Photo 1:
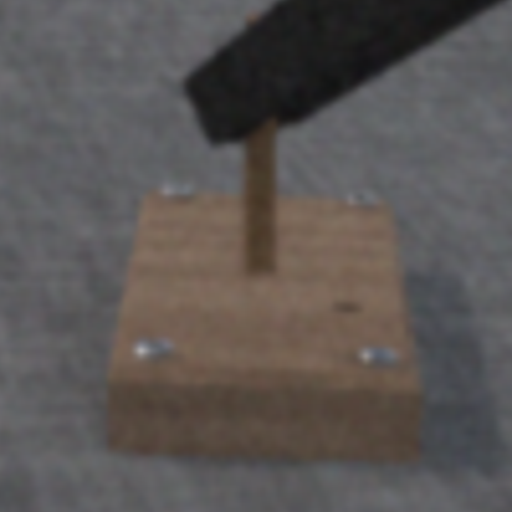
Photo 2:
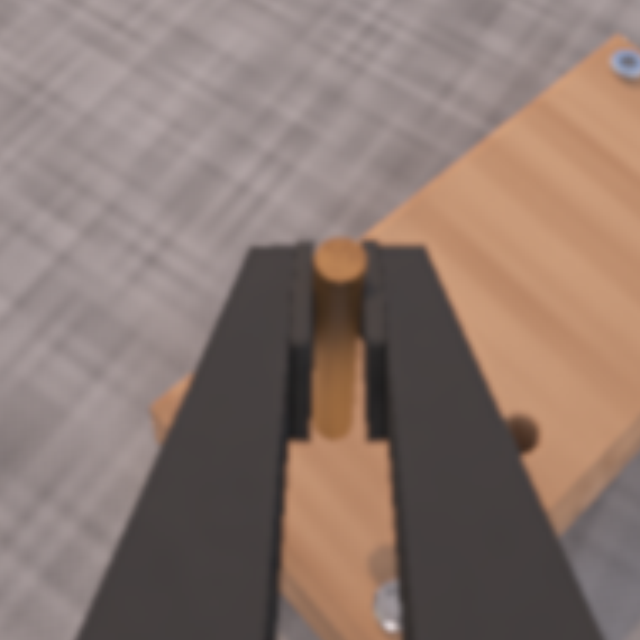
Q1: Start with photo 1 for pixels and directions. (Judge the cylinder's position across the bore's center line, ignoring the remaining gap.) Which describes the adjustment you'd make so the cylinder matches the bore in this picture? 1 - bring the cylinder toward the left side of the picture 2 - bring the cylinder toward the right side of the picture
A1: 2
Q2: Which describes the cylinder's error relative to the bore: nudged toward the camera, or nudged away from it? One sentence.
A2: It's nudged toward the camera.
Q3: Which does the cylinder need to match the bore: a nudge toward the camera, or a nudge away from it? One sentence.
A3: It needs a nudge away from the camera.
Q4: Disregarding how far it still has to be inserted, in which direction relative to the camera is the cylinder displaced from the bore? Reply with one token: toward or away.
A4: toward
